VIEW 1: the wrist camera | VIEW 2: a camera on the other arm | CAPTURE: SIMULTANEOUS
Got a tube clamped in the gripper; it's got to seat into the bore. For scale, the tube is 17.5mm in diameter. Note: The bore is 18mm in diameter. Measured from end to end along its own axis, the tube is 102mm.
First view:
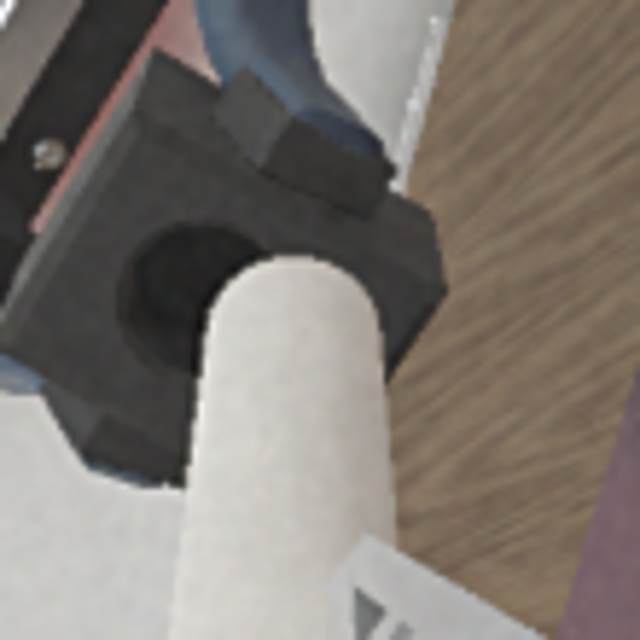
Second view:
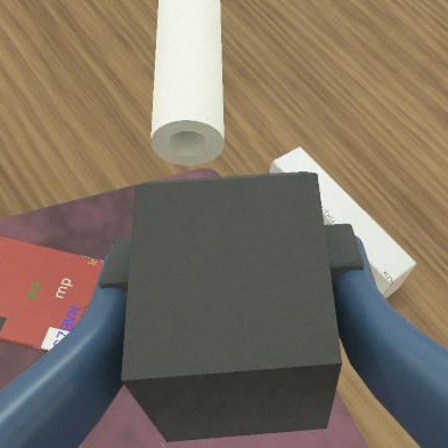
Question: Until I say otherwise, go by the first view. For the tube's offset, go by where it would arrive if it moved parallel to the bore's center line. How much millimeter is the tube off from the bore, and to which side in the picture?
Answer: 10 mm to the right
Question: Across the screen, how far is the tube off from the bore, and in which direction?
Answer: 10 mm to the right
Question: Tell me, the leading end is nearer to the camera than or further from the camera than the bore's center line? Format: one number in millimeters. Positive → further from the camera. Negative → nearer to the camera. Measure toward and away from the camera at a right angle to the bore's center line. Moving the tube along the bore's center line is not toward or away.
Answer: -5
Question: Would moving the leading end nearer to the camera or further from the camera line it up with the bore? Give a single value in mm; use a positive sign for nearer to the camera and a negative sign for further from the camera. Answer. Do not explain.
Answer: -5
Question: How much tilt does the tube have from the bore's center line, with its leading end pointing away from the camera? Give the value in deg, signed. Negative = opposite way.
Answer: 0
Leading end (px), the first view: (294, 339)
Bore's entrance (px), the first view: (204, 304)
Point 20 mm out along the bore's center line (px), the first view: (196, 360)
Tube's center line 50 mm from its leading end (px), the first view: (289, 532)
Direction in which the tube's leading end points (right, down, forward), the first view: [-0.04, -0.48, 0.88]
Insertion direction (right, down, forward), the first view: [-0.04, -0.48, 0.88]
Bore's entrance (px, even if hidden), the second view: (227, 222)
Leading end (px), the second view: (187, 143)
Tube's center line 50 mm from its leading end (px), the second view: (189, 6)
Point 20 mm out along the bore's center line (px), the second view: (224, 147)
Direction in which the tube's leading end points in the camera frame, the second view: [0.08, 0.83, -0.55]
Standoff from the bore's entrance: 27 mm
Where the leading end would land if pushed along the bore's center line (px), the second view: (186, 240)
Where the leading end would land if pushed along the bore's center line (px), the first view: (295, 265)
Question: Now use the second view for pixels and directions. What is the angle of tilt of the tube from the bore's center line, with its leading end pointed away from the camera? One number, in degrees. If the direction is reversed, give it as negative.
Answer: 0
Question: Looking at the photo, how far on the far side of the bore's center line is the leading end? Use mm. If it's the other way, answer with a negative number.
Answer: 7
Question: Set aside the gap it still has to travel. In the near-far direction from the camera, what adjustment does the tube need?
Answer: Move it nearer the camera.
